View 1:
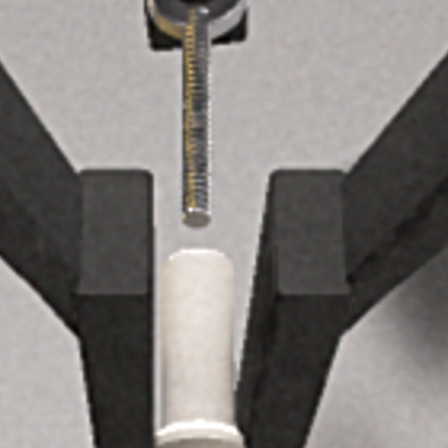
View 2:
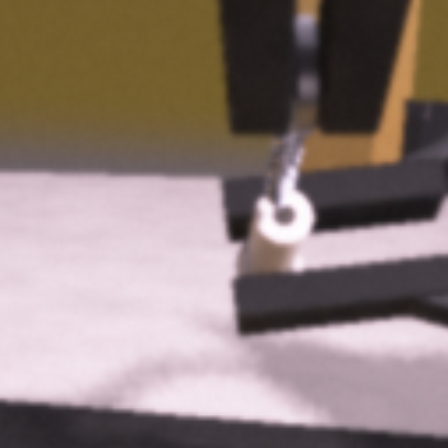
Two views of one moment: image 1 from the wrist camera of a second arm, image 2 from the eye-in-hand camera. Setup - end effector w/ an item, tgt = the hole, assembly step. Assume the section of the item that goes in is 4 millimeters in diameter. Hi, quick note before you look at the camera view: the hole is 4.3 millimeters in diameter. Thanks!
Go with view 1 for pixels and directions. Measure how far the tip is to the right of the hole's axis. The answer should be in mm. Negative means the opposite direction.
0

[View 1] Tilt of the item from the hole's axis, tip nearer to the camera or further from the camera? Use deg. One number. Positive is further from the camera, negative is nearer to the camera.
-1.4

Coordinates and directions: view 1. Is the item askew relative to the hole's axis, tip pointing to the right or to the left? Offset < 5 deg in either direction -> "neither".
neither
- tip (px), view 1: (196, 220)
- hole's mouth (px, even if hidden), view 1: (197, 268)
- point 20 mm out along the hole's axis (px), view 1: (196, 123)
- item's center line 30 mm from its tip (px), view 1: (197, 18)
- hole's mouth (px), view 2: (284, 215)
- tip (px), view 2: (277, 195)
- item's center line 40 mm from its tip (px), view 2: (307, 51)
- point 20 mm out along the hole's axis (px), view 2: (301, 160)
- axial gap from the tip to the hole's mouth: 8 mm
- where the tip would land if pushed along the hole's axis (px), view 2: (271, 215)
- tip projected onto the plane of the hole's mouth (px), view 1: (197, 276)

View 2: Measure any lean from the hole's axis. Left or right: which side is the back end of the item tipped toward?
Left

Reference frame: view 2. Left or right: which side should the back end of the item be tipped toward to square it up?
Right
